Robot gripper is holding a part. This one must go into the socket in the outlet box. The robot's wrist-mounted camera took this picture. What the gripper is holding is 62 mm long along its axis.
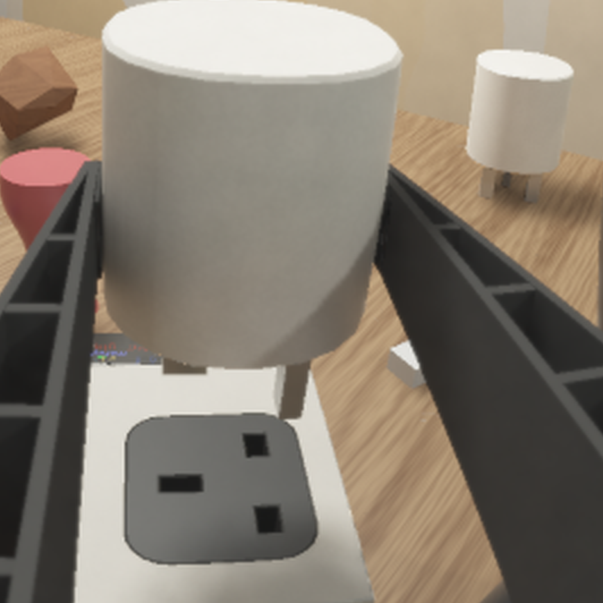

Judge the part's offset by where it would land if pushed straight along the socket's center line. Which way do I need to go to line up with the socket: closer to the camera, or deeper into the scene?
Deeper into the scene.
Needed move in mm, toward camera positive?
-3.4 mm
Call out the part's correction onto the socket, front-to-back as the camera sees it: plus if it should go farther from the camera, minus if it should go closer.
+3.4 mm
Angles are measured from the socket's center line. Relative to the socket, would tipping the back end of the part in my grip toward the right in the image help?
No
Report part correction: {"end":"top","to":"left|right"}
{"end":"top","to":"left"}
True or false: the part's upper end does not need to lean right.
true
